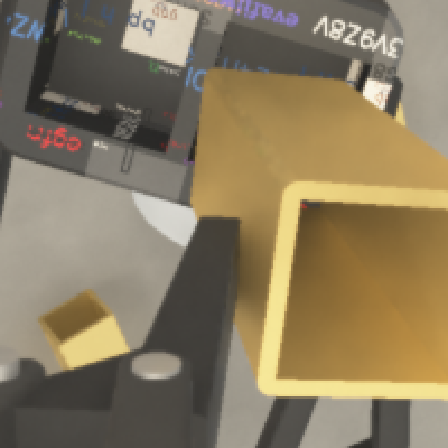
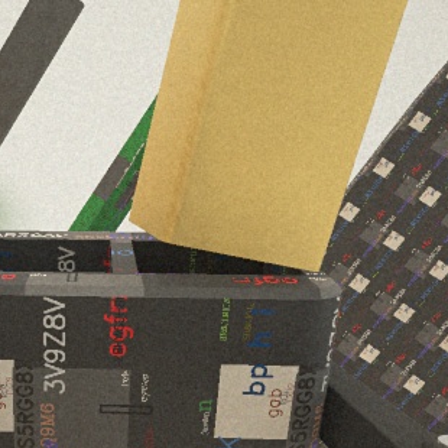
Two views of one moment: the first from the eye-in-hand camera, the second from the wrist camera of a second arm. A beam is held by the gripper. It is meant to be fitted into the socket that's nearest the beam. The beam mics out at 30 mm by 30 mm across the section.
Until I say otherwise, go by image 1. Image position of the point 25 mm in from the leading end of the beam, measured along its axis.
[295, 180]
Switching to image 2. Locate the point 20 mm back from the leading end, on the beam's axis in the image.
[244, 138]
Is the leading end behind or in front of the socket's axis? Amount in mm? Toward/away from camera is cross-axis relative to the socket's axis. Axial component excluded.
in front, 6 mm
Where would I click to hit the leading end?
[215, 243]
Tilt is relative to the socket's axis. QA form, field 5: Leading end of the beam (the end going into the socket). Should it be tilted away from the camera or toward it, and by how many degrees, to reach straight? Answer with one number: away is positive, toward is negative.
6°
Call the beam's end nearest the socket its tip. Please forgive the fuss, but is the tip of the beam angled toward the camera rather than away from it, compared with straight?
Yes
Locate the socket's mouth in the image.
[208, 255]
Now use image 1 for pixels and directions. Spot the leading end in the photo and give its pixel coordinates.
[269, 145]
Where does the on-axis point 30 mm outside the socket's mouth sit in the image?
[275, 154]
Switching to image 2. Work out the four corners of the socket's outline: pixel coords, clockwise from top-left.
[131, 240], [266, 241], [306, 275], [138, 273]
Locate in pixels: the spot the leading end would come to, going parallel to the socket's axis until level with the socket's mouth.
[214, 262]
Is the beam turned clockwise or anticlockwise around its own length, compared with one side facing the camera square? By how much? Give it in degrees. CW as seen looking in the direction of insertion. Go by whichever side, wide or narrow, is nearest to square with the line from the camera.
anticlockwise, 21 degrees
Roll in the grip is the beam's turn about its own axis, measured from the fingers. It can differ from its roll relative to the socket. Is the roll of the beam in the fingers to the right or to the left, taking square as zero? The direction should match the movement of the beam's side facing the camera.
left
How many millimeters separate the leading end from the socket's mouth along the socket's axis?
4 mm
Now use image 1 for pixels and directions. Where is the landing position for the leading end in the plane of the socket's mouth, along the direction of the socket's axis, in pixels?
[269, 140]
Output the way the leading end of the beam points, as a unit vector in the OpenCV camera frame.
[-0.19, -0.31, 0.93]
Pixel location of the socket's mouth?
[278, 113]
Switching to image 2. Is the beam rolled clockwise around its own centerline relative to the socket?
no
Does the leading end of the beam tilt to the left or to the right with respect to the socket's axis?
left
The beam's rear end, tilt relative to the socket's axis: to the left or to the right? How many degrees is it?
right, 10 degrees
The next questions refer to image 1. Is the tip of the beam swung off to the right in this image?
No.
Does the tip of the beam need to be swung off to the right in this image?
Yes.
